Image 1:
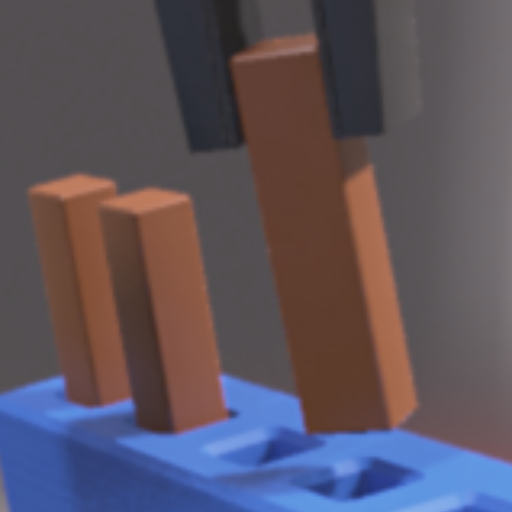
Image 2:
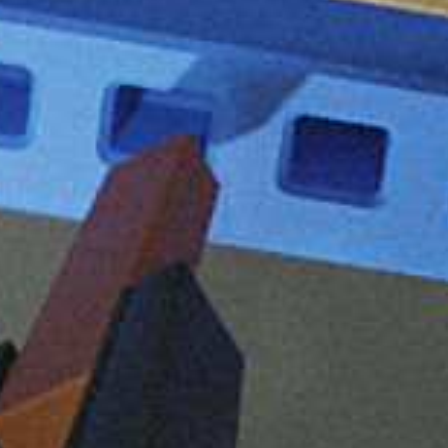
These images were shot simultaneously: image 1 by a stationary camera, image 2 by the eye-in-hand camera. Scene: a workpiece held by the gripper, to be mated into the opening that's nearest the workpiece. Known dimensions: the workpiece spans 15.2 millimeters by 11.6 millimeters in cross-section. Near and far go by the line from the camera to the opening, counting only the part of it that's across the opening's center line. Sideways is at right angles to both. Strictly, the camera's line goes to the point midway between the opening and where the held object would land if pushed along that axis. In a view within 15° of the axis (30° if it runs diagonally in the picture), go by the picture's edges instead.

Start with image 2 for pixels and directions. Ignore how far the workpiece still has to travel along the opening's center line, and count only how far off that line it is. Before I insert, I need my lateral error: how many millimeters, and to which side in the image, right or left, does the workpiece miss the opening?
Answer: 4 mm, right
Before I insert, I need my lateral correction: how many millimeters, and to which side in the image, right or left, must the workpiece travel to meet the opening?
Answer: 4 mm, left
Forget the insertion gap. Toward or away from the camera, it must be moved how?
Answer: Toward the camera
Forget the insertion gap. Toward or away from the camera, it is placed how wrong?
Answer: Too far away from the camera
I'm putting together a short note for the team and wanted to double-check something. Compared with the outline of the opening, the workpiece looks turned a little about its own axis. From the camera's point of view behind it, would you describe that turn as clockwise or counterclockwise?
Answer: Counterclockwise
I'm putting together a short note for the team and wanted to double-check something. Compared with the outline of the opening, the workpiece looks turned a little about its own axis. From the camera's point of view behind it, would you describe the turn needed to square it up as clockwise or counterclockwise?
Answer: Clockwise
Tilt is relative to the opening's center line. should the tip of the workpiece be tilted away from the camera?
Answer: no
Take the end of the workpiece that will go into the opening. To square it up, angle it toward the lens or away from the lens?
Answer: Toward the lens
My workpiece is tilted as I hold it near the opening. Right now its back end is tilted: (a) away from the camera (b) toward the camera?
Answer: b
